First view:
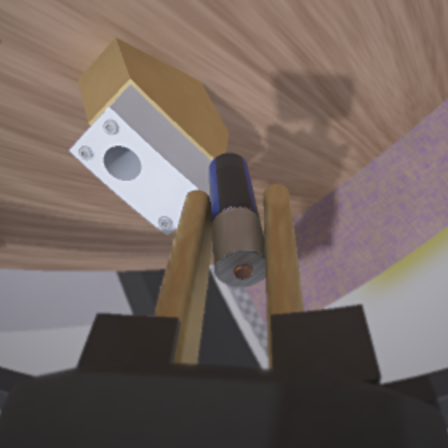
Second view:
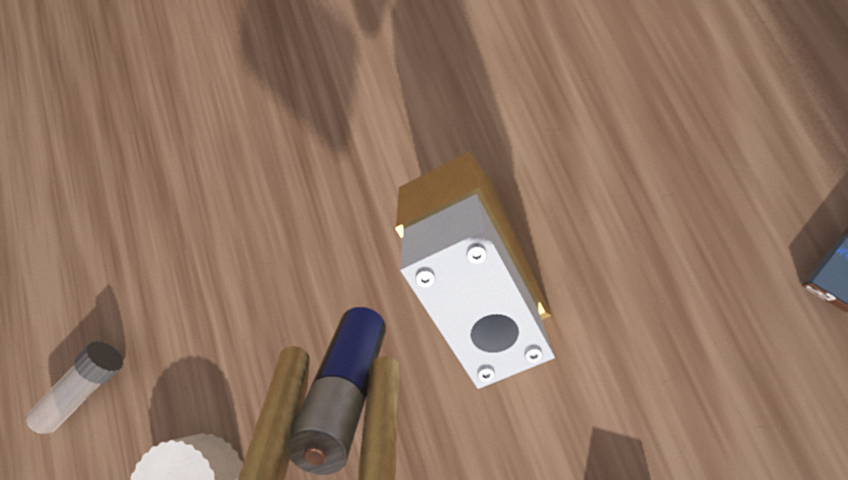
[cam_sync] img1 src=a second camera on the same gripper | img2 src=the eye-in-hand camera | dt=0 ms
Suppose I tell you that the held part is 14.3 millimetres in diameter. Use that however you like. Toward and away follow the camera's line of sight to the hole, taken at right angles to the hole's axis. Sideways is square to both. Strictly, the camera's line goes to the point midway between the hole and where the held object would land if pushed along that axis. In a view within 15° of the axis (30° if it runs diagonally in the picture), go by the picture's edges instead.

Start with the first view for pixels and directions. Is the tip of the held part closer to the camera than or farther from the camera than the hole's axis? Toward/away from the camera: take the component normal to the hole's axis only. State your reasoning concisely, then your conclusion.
The first view: tip at (228,169), hole at (122,163)
The second view: tip at (363,325), hole at (494,333)
Let g be the gap along the axis, d the offset away from the first view's camera, and s the offset to the right in the first view
s ≈ 37.9 mm
In the first view it looks -17.7 mm out along the axis: 0.58 g + 0.79 d - 0.17 s = -17.7
In the second view it looks -9.5 mm out along the axis: 0.62 g - 0.5 d - 0.6 s = -9.5
Solving: g = 6.2 mm, d = -18.8 mm
Answer: Closer

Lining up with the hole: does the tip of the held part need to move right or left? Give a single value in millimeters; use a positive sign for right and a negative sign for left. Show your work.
Tip at (228,169), hole at (122,163)
Gap along the axis ≈ 6.0 mm
Pushed straight in, it lands at (229,161)
Its miss has a component of 100.2 px right
Scale that way ≈ 2.64 px/mm
Offset = 100.2 / 2.64 = 38.0 mm
Answer: -38.0

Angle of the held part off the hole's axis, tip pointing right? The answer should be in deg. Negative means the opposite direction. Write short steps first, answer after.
Tip at (228,169)
50 mm back along its center line: (242,270)
If it were straight, that would be at (216,269)
The difference has a component of 24.3 px right
At about 3.9 px/mm, that's 24.3 / 3.9 = 6.2 mm
Its tail end leans asin(6.2 / 50) = 7° that way, so its tip points left
Answer: -7

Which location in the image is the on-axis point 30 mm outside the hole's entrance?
(95,208)

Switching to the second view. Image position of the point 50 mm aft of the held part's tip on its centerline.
(315,453)

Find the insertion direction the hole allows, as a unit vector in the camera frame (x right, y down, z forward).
[-0.01, -0.47, 0.88]

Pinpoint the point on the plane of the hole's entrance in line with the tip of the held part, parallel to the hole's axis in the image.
(364,314)

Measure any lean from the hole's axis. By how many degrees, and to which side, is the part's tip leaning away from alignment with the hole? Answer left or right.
7 degrees, right

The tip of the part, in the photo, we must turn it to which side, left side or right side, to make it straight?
left

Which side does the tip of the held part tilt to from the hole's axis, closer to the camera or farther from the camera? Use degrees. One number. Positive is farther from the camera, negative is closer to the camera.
3

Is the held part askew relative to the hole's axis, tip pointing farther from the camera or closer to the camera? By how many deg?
Farther, 3 degrees
